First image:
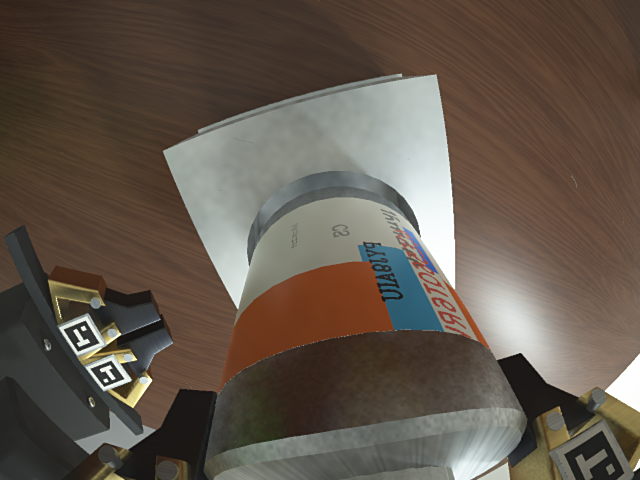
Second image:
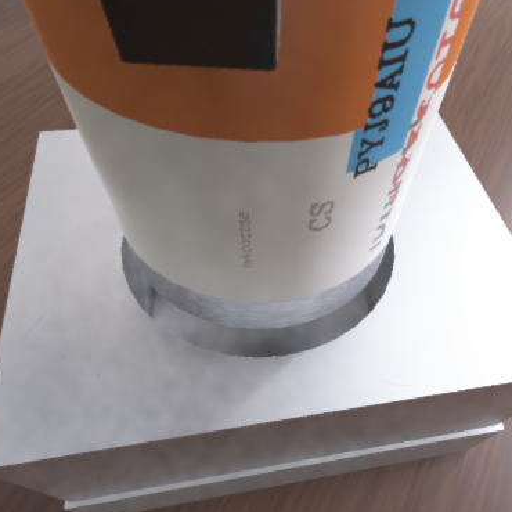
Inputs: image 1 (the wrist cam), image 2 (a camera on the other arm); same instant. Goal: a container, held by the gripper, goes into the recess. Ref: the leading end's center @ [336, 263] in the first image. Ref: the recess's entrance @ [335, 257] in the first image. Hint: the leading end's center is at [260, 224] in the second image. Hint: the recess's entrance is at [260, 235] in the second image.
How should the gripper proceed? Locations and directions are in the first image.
It's lined up and straight, so guide it straight in.
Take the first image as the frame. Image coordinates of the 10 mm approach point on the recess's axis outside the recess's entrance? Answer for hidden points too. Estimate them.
[338, 271]
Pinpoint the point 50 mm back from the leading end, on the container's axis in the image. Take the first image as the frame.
[353, 366]
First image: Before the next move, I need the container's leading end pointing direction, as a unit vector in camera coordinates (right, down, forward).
[-0.04, -0.46, 0.89]
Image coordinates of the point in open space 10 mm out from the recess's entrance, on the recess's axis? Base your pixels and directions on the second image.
[260, 208]
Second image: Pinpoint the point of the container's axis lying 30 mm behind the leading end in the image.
[258, 117]
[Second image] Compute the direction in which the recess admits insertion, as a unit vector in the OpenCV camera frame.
[-0.05, 0.51, 0.86]
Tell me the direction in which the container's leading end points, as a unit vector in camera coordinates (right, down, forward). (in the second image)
[-0.05, 0.51, 0.86]
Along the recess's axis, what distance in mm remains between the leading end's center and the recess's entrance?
4.3 mm
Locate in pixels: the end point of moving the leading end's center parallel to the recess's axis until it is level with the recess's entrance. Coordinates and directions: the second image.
[260, 235]
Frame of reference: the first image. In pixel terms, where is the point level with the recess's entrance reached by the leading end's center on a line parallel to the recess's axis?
[335, 257]
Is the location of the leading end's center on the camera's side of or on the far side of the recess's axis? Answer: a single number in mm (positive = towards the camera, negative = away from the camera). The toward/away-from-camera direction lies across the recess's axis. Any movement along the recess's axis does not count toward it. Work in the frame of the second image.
0.0
